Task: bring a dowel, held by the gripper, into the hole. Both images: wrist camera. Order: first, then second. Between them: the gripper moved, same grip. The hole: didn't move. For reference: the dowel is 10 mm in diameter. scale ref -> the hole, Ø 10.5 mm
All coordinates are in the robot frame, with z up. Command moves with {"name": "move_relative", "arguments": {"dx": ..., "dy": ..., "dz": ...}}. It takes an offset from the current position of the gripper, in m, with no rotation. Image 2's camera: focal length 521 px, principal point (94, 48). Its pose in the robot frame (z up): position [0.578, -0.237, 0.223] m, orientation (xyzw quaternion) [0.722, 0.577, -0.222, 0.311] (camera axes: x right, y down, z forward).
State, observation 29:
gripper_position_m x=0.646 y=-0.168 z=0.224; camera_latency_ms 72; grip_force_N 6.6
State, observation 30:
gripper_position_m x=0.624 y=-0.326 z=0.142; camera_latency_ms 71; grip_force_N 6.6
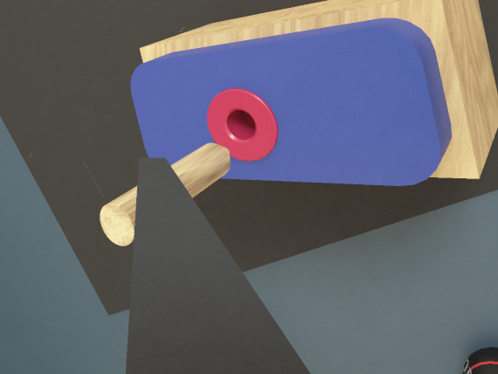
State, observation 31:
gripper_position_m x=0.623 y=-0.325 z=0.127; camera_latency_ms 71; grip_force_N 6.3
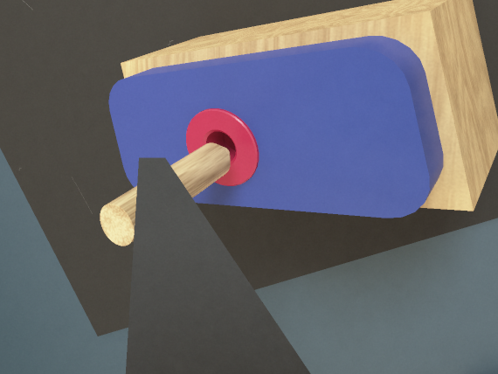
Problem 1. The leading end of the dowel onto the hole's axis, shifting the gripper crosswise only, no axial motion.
{"name": "move_relative", "arguments": {"dx": 0.001, "dy": -0.006, "dz": 0.000}}
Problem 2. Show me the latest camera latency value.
71 ms
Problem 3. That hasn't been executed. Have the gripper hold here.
{"name": "move_relative", "arguments": {"dx": 0.000, "dy": 0.000, "dz": 0.000}}
